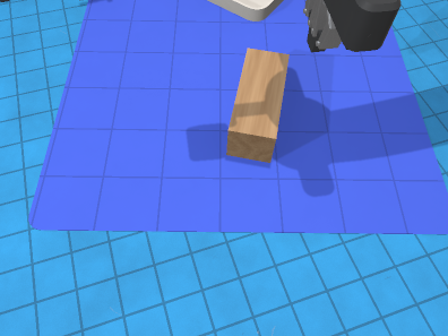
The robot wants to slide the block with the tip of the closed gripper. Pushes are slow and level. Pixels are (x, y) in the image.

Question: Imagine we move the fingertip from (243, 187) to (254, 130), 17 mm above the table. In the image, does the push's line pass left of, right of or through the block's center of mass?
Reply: Through it

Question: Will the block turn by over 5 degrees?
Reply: No
